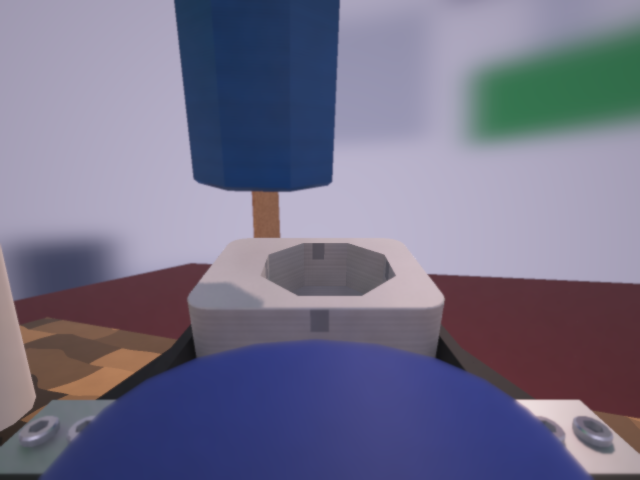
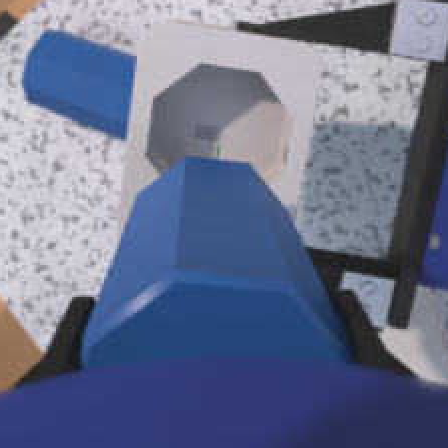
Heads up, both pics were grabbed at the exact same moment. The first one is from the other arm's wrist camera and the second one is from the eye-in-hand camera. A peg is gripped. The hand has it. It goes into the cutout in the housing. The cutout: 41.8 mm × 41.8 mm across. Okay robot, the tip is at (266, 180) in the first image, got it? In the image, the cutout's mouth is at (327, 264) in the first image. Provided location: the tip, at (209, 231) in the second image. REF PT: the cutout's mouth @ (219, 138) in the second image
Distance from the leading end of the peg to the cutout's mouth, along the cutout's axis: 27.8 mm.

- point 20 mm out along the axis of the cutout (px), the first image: (328, 205)
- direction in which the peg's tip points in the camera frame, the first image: [-0.02, 0.94, 0.34]
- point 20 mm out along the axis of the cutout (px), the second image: (221, 153)
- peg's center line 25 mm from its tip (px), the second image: (210, 269)
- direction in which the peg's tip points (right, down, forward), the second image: [-0.01, -0.16, 0.99]
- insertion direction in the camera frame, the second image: [-0.01, -0.19, 0.98]
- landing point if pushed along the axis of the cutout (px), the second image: (208, 198)
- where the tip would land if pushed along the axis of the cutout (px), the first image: (271, 263)
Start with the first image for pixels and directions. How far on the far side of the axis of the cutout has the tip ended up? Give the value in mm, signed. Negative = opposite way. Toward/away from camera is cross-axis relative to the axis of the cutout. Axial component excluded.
1
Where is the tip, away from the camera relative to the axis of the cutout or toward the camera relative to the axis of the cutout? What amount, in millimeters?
away, 1 mm
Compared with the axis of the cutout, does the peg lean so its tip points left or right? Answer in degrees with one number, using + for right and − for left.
-1.4
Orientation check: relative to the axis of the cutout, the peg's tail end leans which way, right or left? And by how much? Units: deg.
right, 1.4°
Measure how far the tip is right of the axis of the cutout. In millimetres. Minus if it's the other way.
-19
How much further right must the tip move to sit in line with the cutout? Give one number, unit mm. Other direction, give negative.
19
